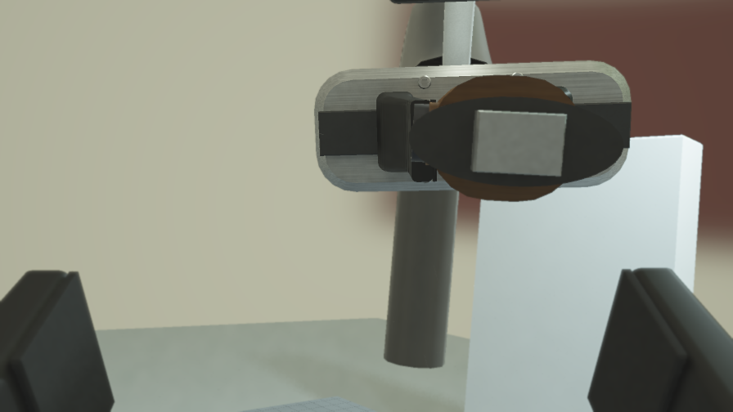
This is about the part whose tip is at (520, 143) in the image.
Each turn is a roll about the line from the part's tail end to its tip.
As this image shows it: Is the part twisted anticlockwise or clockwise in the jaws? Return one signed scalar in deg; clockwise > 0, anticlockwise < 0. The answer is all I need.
+4
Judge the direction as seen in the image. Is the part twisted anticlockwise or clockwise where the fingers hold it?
Clockwise
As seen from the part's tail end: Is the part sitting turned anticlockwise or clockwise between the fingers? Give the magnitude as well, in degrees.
4° anticlockwise
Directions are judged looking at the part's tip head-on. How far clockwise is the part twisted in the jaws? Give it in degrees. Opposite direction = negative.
+4
